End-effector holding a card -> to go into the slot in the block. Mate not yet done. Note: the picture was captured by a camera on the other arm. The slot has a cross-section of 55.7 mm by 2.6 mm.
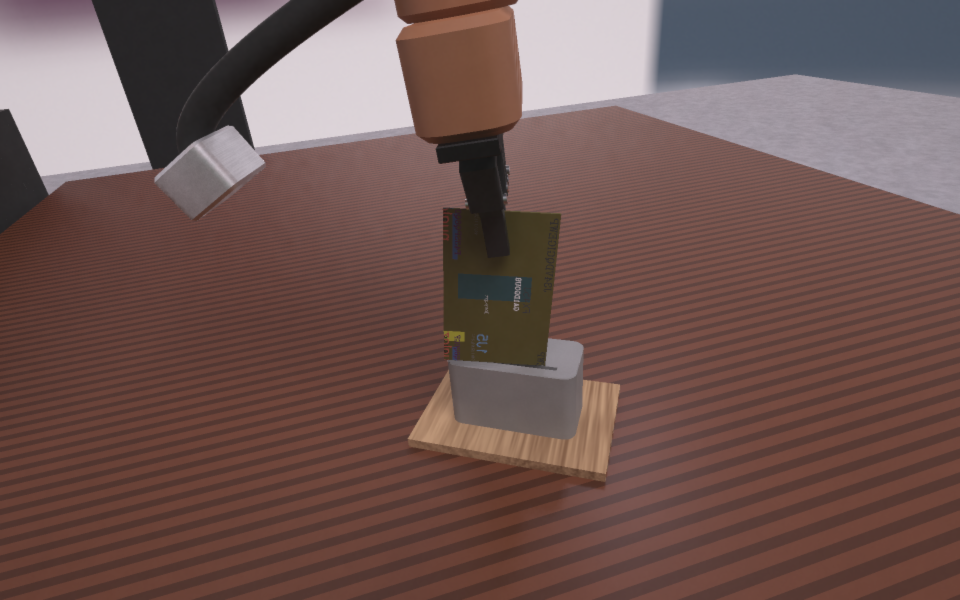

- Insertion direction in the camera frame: [0.07, 0.87, 0.49]
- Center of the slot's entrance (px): (505, 362)
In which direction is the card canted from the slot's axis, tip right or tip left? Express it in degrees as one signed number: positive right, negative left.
-6
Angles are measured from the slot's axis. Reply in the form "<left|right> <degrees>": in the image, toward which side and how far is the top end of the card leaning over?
right 6
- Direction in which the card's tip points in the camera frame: [-0.03, 0.86, 0.51]
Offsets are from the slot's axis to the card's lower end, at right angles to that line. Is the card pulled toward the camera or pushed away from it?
pulled
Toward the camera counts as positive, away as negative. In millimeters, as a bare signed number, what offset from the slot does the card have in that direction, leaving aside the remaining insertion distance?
2.9
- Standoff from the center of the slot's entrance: 2.8 mm
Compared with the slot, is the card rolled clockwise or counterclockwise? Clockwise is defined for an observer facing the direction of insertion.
Counterclockwise
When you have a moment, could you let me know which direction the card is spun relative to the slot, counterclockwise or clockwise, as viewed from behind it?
Counterclockwise
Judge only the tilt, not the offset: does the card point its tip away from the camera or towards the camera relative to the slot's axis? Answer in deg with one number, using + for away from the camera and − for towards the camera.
1
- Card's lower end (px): (494, 362)
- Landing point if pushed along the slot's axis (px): (494, 366)
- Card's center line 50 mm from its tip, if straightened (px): (488, 279)
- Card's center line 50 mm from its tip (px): (498, 280)
